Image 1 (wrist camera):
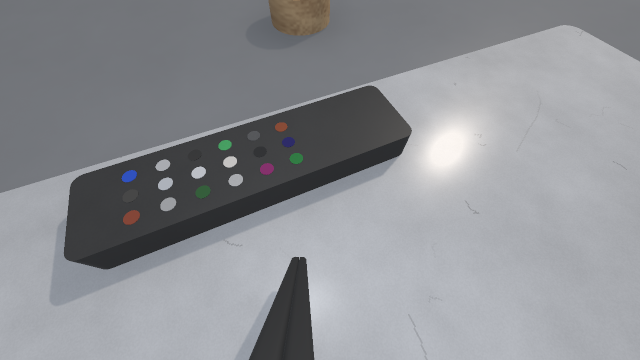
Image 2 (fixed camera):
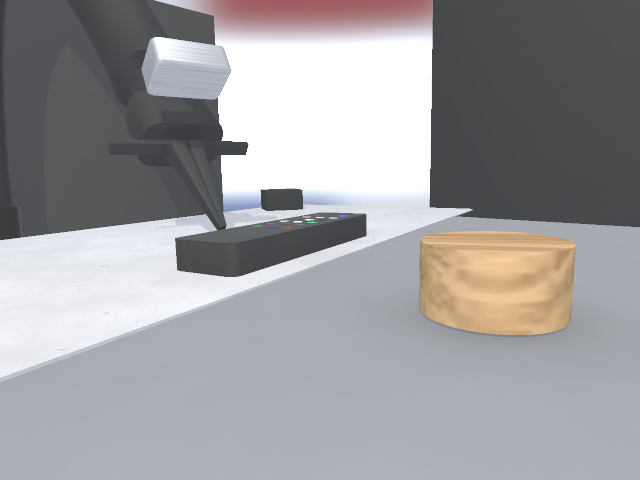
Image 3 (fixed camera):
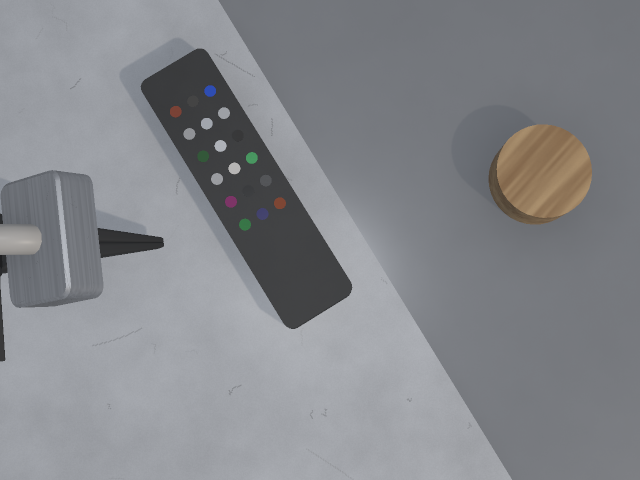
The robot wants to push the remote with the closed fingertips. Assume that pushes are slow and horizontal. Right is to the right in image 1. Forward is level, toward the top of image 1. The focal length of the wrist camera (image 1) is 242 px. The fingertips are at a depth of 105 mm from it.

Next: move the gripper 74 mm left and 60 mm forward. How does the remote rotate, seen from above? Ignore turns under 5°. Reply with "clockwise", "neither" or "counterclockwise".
clockwise
